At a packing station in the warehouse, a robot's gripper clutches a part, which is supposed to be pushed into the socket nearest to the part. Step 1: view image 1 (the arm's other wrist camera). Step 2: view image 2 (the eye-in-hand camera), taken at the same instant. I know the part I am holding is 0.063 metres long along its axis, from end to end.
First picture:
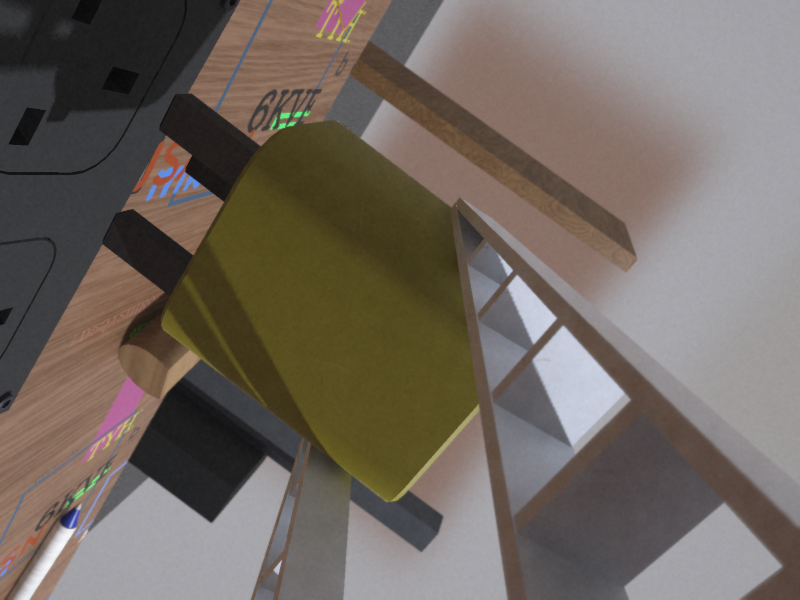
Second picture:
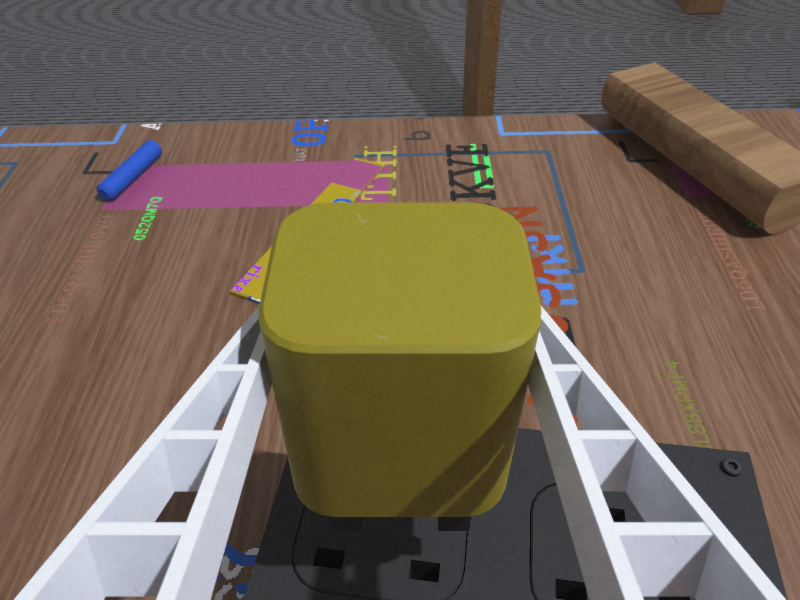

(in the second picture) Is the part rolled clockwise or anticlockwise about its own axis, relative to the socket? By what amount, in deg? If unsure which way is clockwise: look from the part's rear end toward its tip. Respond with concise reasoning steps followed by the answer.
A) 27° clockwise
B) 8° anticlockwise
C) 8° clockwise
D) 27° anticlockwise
Across its tip, its midline runs from (334, 482) to (465, 482)
Matched to the socket, that would run from (336, 473) to (464, 490)
So it's rolled about 8° anticlockwise
=> B
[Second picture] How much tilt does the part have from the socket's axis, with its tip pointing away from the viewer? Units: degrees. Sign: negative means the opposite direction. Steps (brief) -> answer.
If it were straight, the part would be seen about 30° from end-on
It's seen about 30° from end-on
Its rear end leans 30 - 30 = 0°
=> 0
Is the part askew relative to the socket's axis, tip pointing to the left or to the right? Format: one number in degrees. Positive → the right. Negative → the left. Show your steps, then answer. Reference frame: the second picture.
Tip at (400, 482)
50 mm back along its center line: (400, 324)
If it were straight, that would be at (392, 323)
The difference has a component of 7.6 px to the right
At about 6.04 px/mm, that's 7.6 / 6.04 = 1.3 mm
Its rear end leans asin(1.3 / 50) = 1° that way, so its tip points to the left
=> -1
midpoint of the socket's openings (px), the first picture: (95, 74)
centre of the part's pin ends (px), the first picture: (176, 163)
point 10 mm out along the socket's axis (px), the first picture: (143, 109)
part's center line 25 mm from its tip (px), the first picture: (293, 252)
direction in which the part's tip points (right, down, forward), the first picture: [-0.79, -0.61, 0.02]
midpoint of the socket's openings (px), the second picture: (383, 525)
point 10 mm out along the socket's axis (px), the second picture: (381, 504)
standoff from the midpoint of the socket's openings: 19.0 mm
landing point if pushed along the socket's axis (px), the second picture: (402, 524)
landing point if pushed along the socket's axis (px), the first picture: (87, 98)
